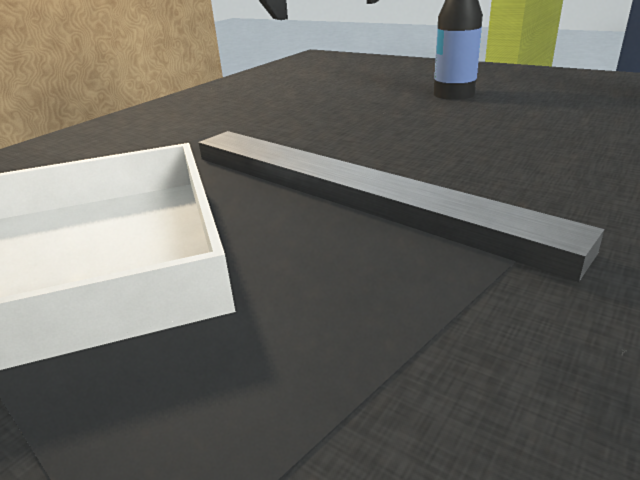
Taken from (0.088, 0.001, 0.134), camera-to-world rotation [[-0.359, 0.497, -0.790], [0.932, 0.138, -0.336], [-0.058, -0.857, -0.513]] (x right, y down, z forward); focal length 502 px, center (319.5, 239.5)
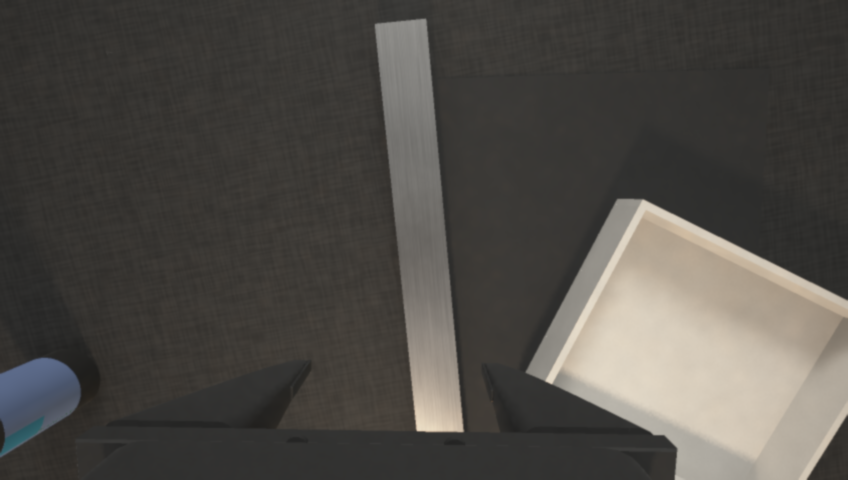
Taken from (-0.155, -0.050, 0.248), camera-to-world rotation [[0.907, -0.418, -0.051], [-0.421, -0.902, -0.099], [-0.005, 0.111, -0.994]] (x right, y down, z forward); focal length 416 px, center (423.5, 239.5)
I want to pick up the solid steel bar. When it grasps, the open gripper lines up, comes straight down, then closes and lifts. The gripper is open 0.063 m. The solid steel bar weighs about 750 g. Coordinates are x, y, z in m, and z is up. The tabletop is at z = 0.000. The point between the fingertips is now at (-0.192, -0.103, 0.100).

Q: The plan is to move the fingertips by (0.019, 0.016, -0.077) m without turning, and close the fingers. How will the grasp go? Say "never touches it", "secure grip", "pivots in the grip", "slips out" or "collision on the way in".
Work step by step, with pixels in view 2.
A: Open fingertips: (368, 268) and (482, 269)
Their height above the table: 0.023 m
Way in: clear.
Between the pads: nothing. They close 0.010 m short of it.
Answer: never touches it
